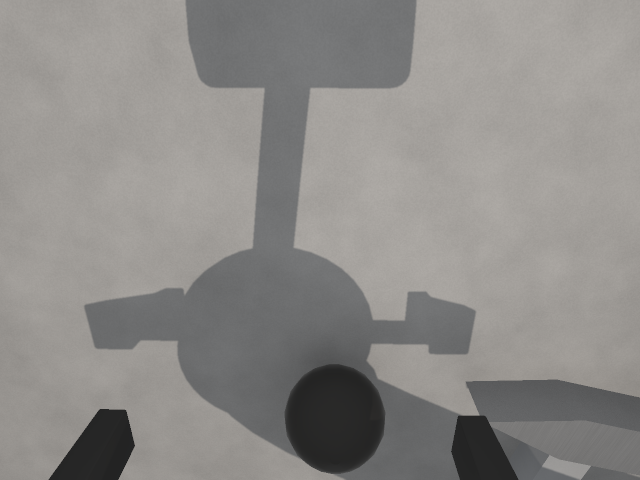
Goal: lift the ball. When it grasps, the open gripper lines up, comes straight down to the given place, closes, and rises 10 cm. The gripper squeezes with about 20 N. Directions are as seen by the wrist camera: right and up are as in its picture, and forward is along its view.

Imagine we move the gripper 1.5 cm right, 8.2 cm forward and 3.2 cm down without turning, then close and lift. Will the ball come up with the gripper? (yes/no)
yes
